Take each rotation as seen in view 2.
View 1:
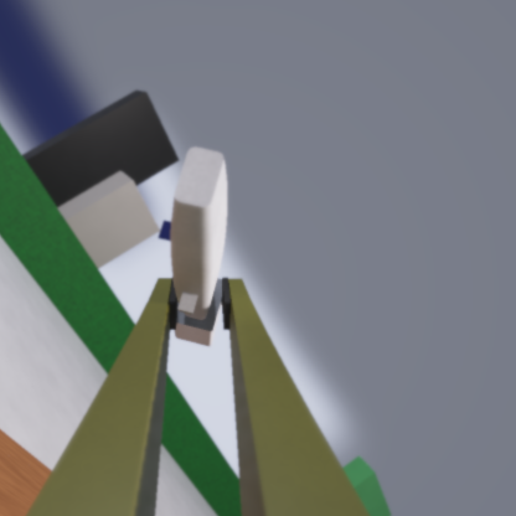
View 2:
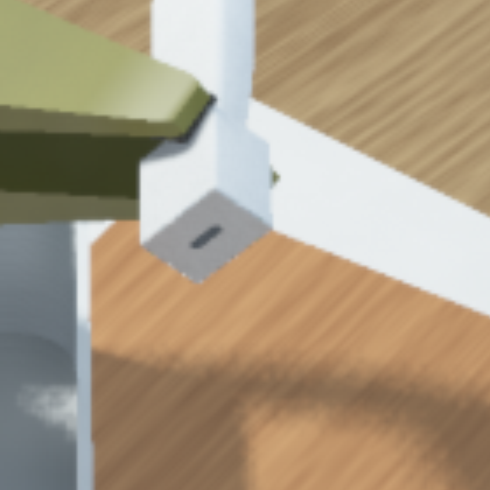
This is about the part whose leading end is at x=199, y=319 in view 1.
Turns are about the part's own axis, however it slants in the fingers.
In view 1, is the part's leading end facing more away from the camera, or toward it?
Away

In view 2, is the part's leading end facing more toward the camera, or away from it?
Toward

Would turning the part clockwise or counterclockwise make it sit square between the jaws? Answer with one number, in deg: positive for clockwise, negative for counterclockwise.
14

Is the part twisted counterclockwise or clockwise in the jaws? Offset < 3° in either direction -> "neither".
Counterclockwise
